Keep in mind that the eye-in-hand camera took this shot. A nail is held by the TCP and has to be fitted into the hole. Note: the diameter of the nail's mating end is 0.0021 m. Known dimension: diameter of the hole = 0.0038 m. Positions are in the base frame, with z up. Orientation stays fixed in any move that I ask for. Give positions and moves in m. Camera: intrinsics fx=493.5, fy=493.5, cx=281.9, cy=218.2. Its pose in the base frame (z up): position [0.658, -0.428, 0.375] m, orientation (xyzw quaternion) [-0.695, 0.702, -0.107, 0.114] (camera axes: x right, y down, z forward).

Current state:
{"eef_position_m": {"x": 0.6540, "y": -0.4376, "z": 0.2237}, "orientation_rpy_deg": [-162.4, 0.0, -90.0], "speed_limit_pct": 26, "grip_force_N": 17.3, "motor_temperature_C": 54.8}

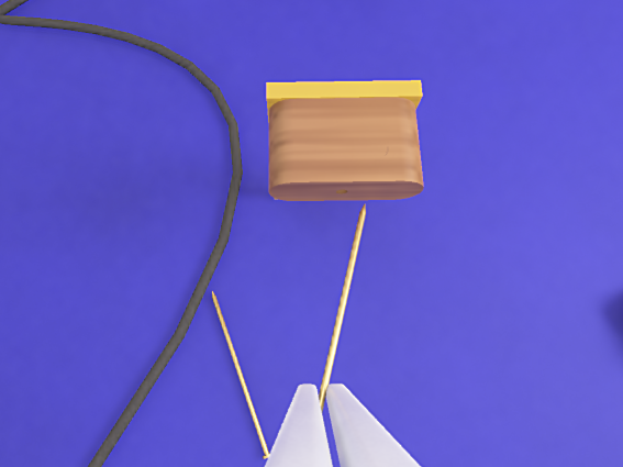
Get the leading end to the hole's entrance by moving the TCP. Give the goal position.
{"x": 0.6582, "y": -0.4303, "z": 0.2242}
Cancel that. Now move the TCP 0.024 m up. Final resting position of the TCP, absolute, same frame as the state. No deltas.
{"x": 0.6540, "y": -0.4376, "z": 0.2477}
